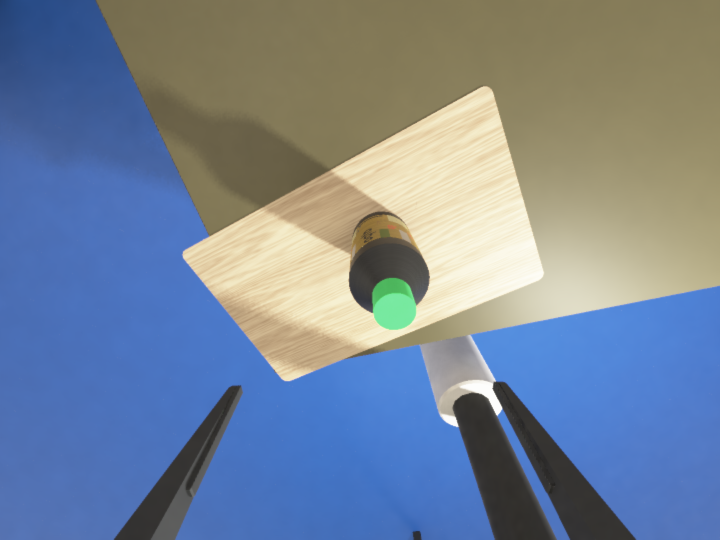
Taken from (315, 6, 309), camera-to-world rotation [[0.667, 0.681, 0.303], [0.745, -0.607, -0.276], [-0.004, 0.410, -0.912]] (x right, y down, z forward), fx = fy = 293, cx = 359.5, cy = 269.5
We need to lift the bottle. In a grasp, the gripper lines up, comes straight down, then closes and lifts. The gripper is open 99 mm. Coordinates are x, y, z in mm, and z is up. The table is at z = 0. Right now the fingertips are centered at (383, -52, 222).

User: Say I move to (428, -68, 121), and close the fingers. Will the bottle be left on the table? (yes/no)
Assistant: yes

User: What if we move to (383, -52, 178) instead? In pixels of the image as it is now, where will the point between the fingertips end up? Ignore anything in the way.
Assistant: (364, 322)

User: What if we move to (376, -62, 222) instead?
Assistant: (335, 388)
